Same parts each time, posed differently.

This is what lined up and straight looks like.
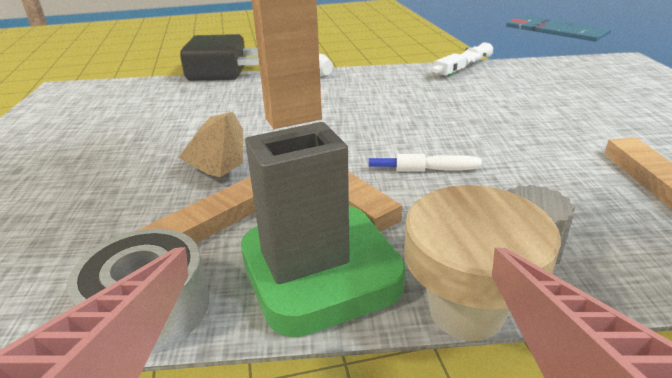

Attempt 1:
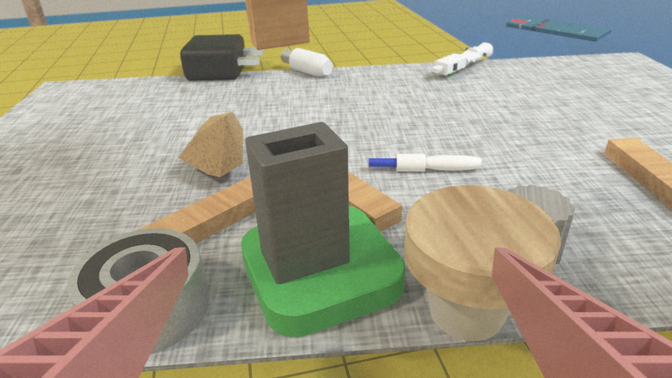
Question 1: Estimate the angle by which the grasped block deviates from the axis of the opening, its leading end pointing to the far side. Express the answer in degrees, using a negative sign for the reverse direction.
-0.2
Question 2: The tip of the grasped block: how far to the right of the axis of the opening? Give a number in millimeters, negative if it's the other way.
-1.9
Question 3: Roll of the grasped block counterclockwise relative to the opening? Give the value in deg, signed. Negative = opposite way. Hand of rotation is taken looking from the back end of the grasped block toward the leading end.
-3.1

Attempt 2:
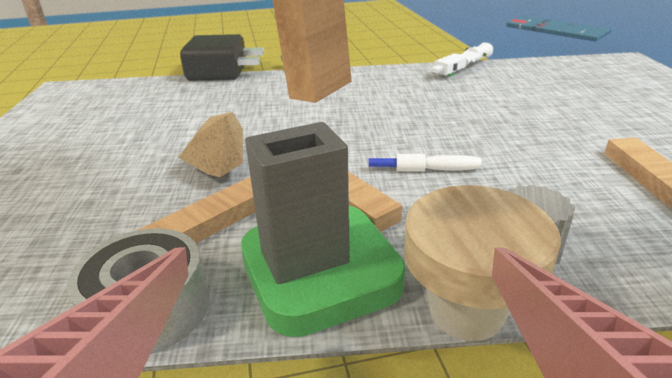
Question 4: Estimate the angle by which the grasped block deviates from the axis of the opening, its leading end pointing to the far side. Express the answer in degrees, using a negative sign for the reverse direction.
-1.4
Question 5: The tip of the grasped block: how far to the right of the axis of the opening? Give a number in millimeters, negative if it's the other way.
7.6
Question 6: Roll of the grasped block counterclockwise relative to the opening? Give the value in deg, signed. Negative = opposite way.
30.8

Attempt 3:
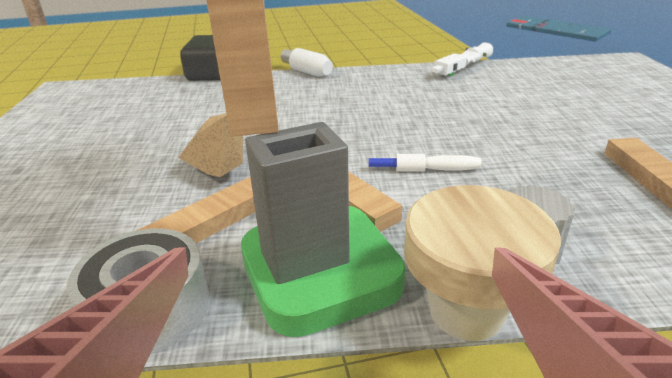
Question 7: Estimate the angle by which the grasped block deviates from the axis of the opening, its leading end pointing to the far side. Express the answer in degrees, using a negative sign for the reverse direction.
-1.0
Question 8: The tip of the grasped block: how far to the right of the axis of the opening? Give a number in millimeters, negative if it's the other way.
-11.6
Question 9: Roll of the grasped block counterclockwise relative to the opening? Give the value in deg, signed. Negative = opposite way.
-16.2

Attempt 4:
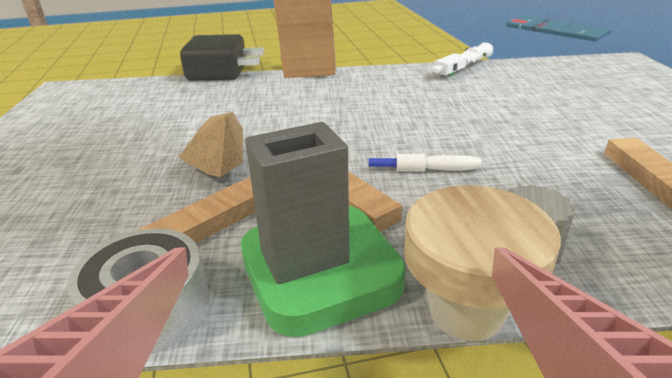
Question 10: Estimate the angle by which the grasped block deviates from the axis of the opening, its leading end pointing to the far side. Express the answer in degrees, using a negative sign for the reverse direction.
-1.7
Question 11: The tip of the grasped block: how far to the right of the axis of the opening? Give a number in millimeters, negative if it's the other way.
5.7
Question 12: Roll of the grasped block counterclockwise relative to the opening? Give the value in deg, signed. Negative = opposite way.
-25.0

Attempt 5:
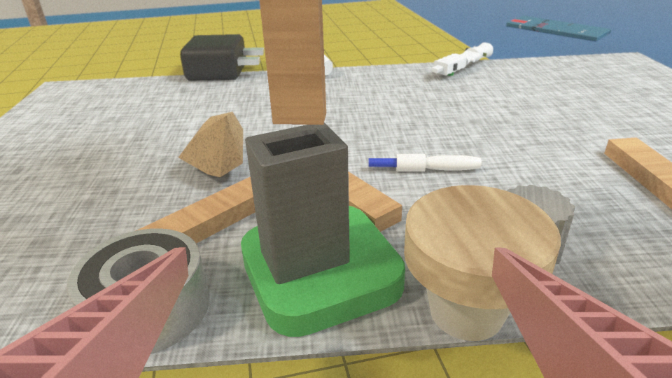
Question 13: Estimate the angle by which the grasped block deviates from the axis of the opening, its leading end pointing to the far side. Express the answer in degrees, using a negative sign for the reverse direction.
0.0
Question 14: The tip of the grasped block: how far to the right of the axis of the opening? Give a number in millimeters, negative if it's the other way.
1.9
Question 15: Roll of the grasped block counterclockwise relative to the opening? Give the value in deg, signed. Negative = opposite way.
-28.4

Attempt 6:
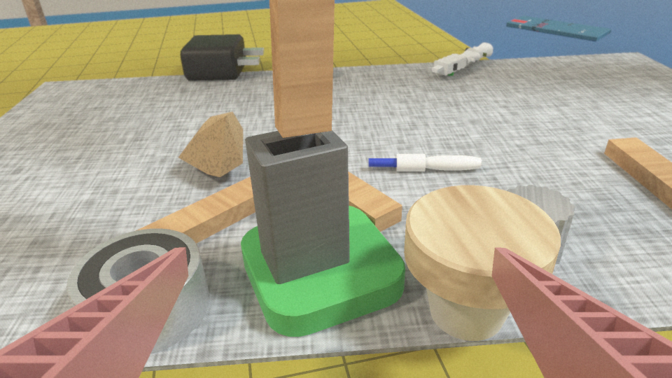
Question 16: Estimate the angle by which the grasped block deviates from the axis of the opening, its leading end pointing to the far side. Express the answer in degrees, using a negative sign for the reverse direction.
-0.9
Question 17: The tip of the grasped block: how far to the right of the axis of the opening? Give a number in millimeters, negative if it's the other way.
2.5
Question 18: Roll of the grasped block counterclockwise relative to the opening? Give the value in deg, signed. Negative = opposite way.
-1.6

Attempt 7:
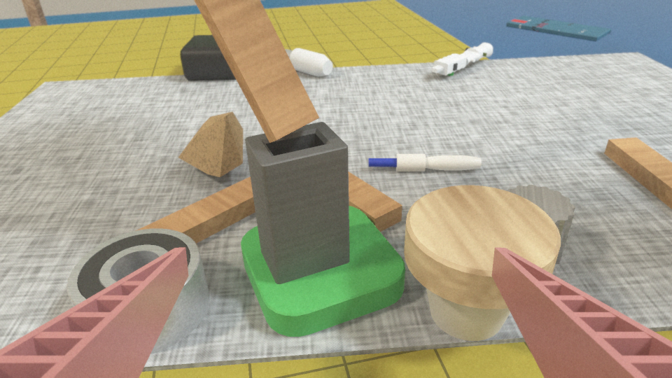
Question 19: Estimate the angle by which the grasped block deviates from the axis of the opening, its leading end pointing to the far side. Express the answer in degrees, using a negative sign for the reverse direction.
-23.7
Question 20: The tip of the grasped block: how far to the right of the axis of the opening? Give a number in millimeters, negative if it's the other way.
0.0
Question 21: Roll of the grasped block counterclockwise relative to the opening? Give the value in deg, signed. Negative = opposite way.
6.7
